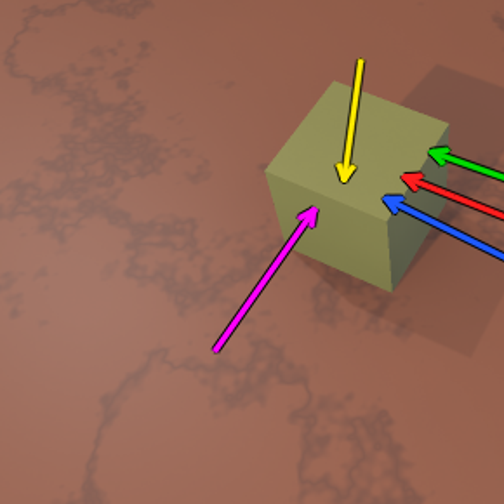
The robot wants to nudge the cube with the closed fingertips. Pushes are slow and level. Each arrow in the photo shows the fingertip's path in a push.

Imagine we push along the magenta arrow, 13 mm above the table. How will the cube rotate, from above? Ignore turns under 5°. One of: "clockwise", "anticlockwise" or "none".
clockwise
